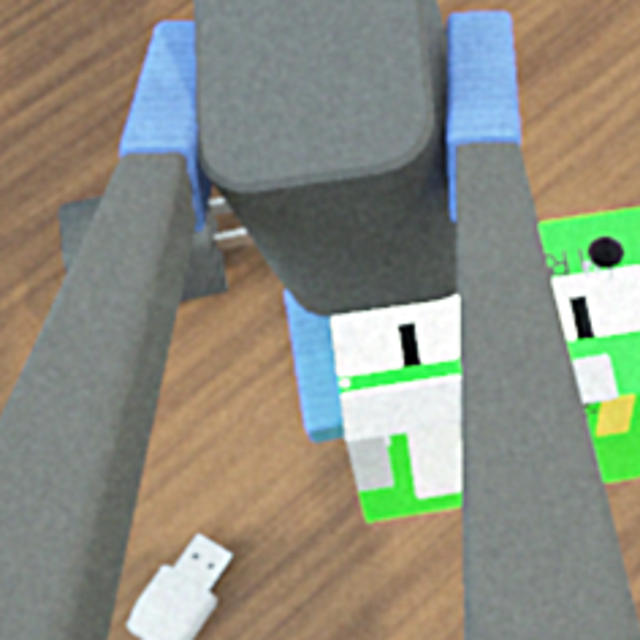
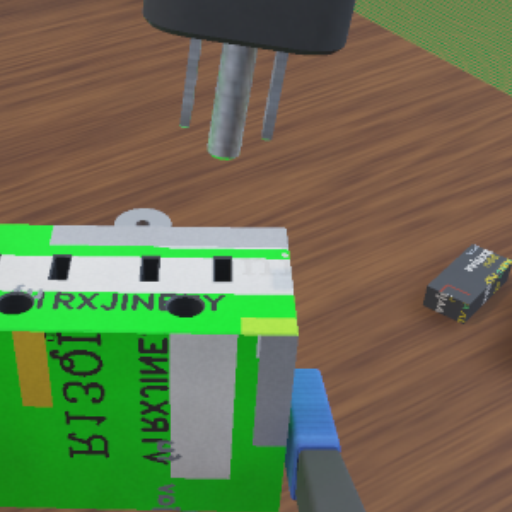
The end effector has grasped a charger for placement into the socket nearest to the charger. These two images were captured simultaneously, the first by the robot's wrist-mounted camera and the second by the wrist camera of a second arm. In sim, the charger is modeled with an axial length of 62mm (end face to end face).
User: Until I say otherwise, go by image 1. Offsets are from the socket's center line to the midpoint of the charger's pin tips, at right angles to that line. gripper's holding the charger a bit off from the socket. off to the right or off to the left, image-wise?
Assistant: to the left
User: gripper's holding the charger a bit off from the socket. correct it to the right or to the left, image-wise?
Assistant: to the right
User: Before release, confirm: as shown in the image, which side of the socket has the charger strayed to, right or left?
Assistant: Left
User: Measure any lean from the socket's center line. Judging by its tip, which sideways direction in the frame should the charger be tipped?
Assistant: Left
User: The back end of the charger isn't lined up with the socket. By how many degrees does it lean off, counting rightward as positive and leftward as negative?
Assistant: -7°
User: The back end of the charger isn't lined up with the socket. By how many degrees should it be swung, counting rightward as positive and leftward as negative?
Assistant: +7°
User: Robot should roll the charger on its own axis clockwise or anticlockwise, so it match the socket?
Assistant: anticlockwise
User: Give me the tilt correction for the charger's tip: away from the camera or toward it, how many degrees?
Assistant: Toward the camera, 5°
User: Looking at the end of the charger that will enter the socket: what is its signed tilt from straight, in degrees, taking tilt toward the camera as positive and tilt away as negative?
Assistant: -5°
